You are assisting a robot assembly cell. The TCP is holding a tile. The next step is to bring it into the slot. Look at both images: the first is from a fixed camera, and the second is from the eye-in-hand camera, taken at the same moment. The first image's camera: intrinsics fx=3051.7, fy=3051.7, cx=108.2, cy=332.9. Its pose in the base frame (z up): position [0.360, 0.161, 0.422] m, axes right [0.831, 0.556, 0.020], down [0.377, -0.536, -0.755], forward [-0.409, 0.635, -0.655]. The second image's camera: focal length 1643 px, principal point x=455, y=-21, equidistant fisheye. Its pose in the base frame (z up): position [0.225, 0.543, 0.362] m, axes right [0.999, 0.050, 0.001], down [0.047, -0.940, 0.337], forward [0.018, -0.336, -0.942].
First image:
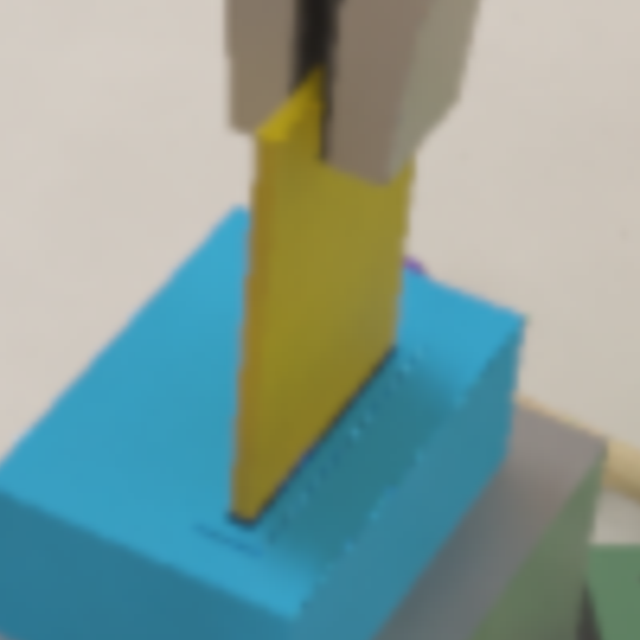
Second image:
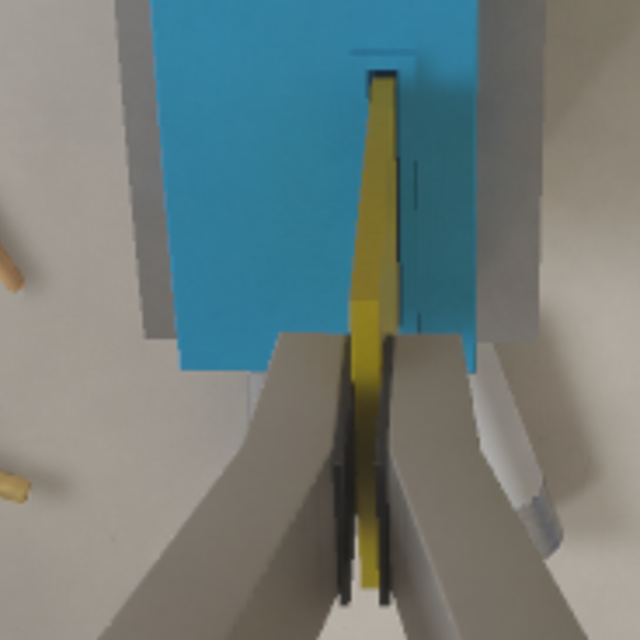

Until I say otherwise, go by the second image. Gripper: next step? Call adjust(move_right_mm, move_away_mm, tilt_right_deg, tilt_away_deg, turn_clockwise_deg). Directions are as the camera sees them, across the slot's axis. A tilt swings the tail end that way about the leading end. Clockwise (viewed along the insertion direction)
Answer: adjust(-0.2, -0.1, 0, 0, 0)
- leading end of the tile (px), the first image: x=315, y=423
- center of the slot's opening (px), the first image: x=313, y=430
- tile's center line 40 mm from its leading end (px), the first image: x=336, y=189
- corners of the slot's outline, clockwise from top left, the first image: x=372, y=335, x=400, y=346, x=251, y=532, x=221, y=519
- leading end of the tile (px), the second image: x=385, y=208
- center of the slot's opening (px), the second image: x=385, y=203
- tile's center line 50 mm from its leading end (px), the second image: x=372, y=399
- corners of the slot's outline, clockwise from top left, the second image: x=367, y=70, x=397, y=70, x=401, y=326, x=373, y=325
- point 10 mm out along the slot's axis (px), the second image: x=382, y=235
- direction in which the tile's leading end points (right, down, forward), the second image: [-0.01, -0.34, 0.94]
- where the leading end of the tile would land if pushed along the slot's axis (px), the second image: x=386, y=204
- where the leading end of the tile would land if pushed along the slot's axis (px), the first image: x=314, y=431
